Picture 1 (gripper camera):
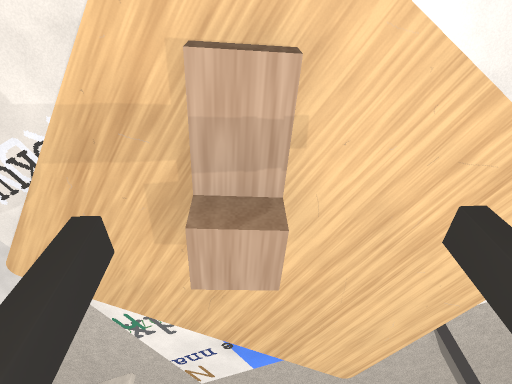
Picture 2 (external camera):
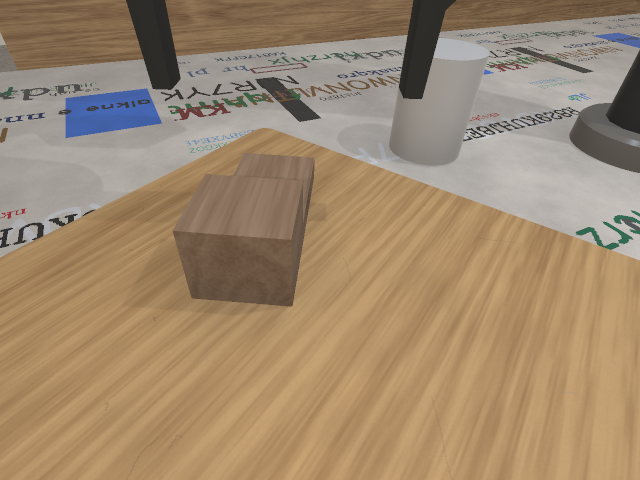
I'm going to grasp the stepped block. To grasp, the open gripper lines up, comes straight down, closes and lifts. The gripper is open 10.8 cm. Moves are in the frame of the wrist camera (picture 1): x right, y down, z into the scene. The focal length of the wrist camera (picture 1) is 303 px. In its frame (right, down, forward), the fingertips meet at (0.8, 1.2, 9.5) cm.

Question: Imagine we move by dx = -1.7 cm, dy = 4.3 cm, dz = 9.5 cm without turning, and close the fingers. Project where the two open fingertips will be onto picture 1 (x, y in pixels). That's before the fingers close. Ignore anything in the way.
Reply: (155, 282) and (327, 276)

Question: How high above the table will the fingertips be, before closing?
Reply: 1.9 cm

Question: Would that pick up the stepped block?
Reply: No
